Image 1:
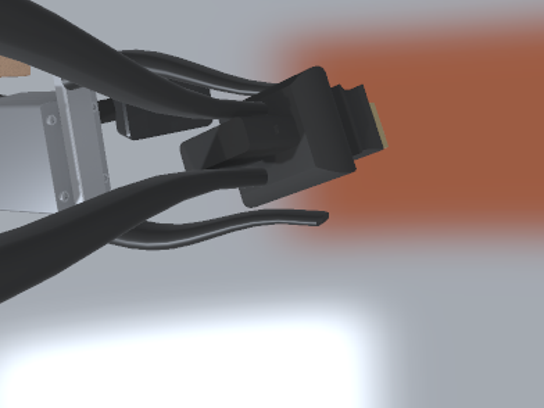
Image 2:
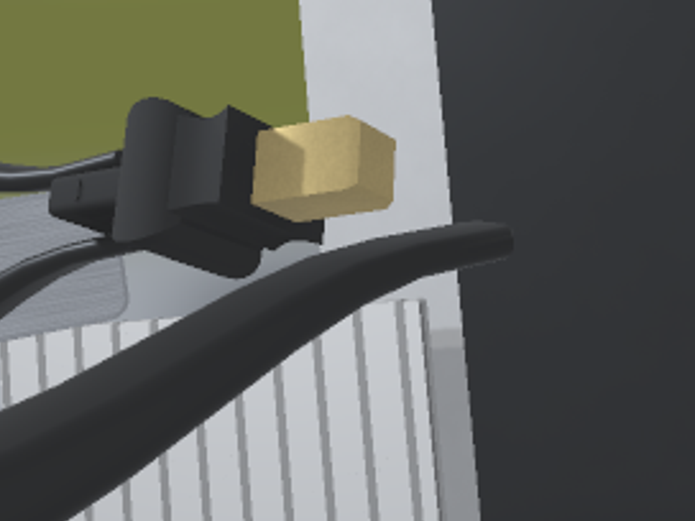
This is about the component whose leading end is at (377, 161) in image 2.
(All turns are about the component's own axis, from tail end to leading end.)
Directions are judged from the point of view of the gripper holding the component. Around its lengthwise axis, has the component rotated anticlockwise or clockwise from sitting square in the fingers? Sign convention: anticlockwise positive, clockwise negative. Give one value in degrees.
18.3
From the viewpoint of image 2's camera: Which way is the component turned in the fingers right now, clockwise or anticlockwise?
clockwise
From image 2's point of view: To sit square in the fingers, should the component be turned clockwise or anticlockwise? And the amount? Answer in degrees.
anticlockwise, 18.3 deg
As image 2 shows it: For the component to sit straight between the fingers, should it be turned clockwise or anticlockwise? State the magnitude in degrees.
anticlockwise, 18.3 deg
